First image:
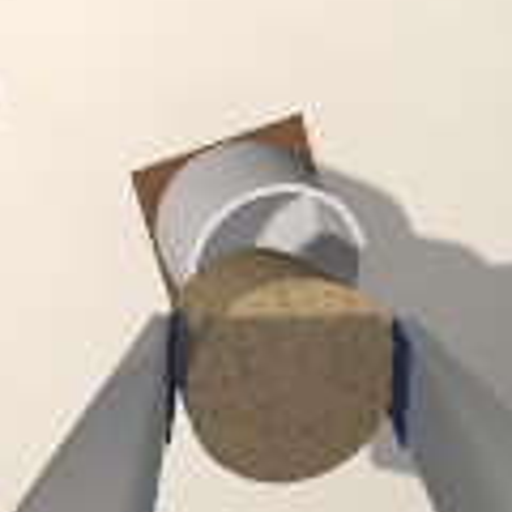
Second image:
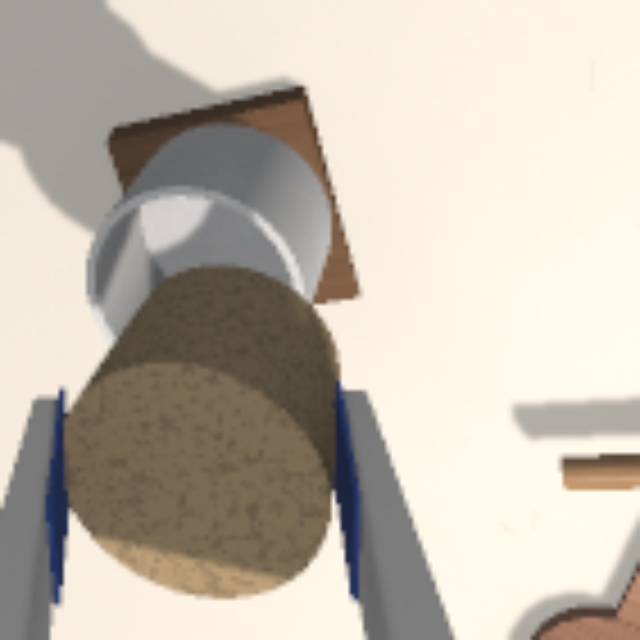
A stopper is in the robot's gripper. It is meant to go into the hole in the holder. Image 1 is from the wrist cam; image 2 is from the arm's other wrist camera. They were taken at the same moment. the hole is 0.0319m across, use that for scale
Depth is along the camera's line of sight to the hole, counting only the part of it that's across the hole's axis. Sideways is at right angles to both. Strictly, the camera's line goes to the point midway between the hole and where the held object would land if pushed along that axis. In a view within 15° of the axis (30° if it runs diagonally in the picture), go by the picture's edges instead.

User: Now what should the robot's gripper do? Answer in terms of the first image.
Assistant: Swing the stopper's back end 5.1° toward the bottom of the picture, pivoting on its leading end. Move the stopper 10.7 mm to the right and 1.0 mm toward the top of the picture. Then push it straight in.
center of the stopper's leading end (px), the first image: (250, 328)
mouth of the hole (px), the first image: (278, 274)
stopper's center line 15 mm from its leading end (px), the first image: (275, 361)
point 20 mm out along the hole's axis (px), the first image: (312, 319)
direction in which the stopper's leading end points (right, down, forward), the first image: [-0.27, -0.35, 0.90]
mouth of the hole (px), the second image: (193, 293)
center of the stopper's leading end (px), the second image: (234, 357)
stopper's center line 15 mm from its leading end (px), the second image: (209, 430)
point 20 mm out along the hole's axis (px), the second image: (156, 362)
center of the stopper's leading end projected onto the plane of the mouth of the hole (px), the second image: (261, 292)
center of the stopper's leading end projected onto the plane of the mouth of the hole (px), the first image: (222, 285)
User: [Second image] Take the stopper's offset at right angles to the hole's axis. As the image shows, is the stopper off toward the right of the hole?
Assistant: Yes
